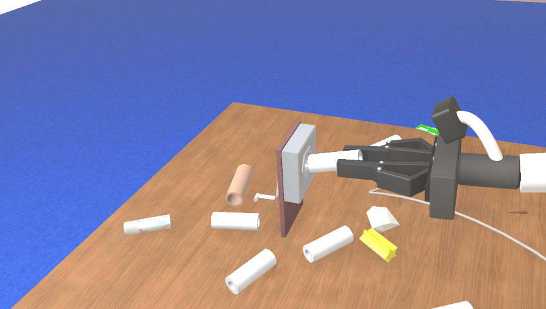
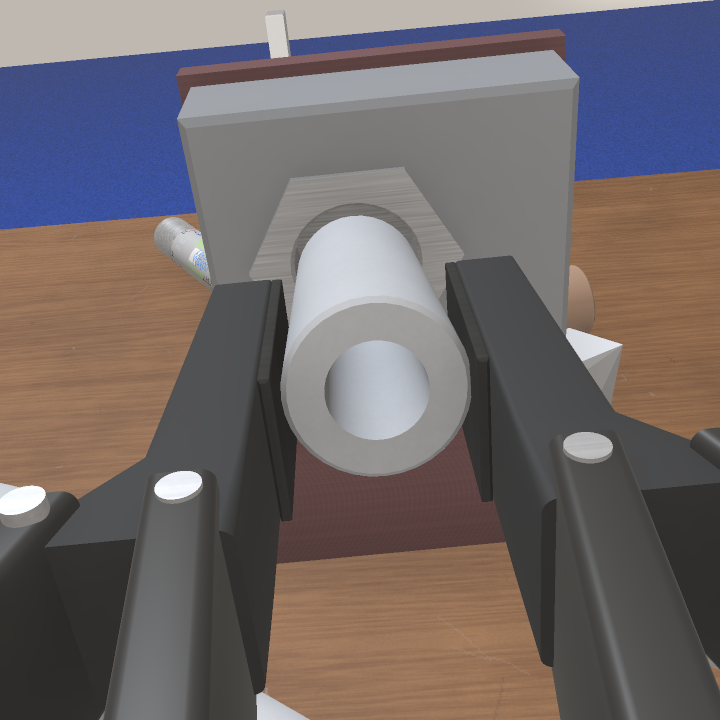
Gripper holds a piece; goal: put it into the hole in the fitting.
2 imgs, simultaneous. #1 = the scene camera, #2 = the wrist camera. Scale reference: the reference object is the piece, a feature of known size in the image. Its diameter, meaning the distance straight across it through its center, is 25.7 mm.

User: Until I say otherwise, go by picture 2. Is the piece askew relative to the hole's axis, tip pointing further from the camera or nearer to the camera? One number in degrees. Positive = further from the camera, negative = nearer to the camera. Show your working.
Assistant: Tip at (357, 276)
50 mm back along its center line: (369, 344)
If it were straight, that would be at (370, 419)
The difference has a component of 67.7 px nearer to the camera
At about 5.13 px/mm, that's 67.7 / 5.13 = 13.2 mm
Its tail end leans asin(13.2 / 50) = 15° that way, so its tip points further from the camera
Final answer: 15

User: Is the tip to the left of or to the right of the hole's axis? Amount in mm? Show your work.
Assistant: Tip at (357, 276), hole at (356, 264)
Gap along the axis ≈ 4.8 mm
Pushed straight in, it lands at (357, 265)
Its miss has a component of 0.3 px to the right
Scale that way ≈ 4.61 px/mm
Offset = 0.3 / 4.61 = 0.1 mm
Final answer: 0.1 mm right
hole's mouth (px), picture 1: (307, 162)
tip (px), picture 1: (311, 163)
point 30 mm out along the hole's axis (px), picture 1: (328, 166)
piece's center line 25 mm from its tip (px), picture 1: (327, 162)
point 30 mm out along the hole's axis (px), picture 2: (362, 337)
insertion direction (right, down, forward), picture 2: [-0.04, -0.55, 0.83]
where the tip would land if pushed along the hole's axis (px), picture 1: (307, 163)
